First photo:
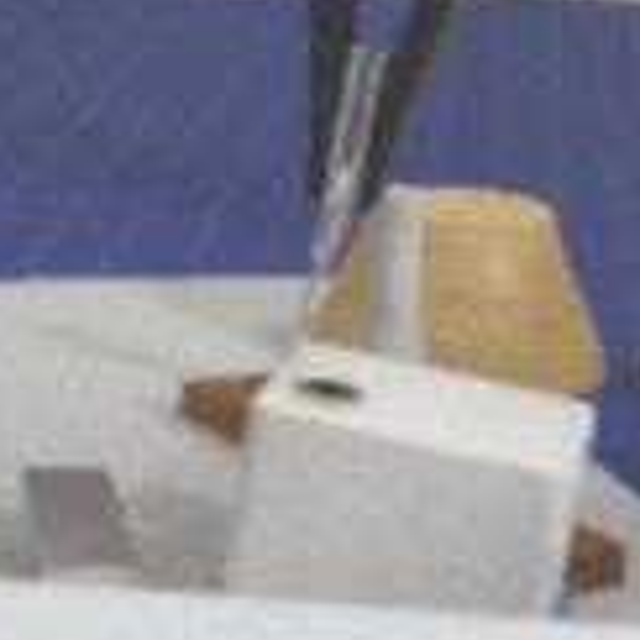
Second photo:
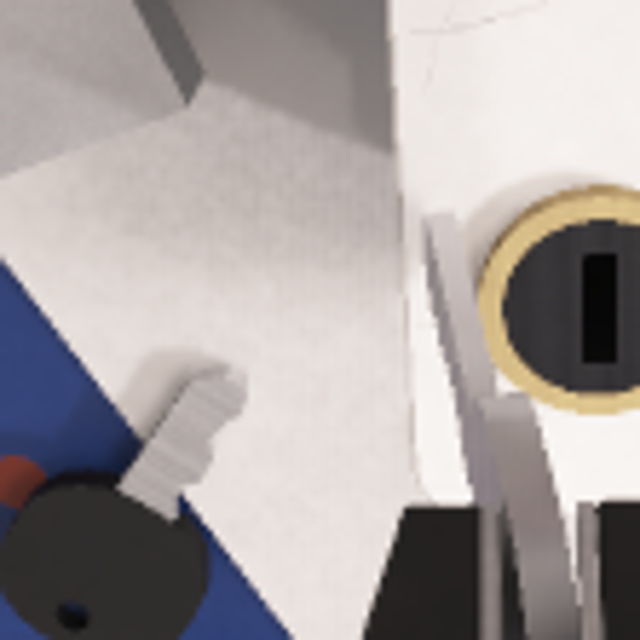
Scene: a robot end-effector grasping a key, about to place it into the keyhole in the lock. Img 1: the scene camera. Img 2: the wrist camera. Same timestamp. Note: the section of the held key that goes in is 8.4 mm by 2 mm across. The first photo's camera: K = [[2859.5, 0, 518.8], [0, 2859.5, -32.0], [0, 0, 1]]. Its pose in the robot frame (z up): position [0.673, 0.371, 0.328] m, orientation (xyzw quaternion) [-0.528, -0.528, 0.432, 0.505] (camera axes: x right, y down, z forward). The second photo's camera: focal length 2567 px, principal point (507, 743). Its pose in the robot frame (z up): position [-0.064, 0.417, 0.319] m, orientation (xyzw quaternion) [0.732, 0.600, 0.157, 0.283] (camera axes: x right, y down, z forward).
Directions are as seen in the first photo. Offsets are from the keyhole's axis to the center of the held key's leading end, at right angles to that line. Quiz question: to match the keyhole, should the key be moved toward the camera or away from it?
Toward it
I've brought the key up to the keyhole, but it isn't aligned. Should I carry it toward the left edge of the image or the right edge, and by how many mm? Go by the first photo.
The right edge, 10 mm
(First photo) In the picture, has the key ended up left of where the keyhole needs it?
Yes
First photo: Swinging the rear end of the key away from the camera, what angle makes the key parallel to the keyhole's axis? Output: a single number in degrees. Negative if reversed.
+9
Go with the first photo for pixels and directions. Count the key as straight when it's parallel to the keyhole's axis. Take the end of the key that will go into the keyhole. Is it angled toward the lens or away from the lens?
Away from the lens
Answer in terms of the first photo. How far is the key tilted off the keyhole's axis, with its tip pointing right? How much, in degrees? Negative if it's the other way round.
-7
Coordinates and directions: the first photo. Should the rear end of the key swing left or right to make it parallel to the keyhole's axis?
Left
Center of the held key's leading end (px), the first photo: (289, 363)
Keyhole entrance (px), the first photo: (329, 389)
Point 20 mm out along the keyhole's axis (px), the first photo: (345, 307)
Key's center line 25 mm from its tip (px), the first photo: (319, 270)
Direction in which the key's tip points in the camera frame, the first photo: [-0.30, 0.91, 0.28]
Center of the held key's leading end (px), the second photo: (437, 238)
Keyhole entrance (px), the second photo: (599, 309)
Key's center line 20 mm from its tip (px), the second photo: (475, 408)
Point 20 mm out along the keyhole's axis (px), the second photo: (609, 448)
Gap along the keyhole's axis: 0.2 cm
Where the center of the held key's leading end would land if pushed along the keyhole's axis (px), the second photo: (437, 227)
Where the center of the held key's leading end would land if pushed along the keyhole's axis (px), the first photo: (288, 370)
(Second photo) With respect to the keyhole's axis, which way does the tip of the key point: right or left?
Left
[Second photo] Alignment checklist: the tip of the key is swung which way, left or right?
left
